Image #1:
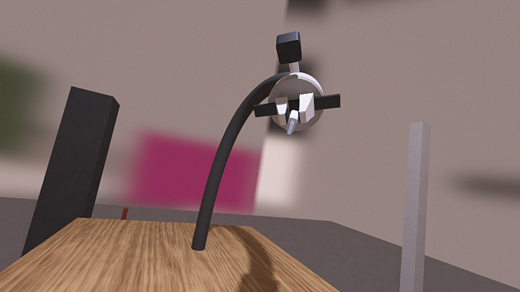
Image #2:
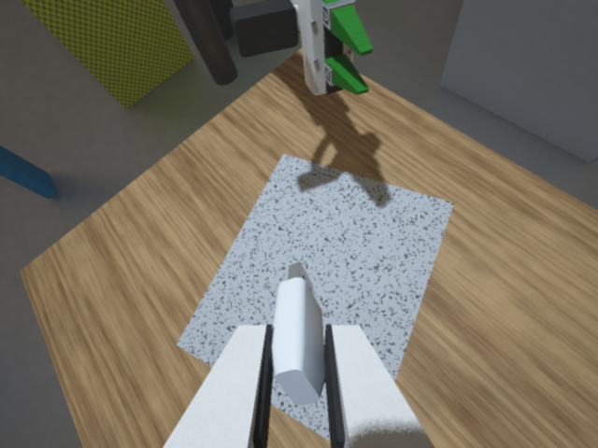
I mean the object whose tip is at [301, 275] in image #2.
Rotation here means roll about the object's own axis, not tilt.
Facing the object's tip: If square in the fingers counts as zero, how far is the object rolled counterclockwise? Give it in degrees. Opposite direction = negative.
-24
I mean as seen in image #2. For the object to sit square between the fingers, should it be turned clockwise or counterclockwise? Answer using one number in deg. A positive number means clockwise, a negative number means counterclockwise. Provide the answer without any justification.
24
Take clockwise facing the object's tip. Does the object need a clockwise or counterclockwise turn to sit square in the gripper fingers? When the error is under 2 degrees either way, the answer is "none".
Counterclockwise
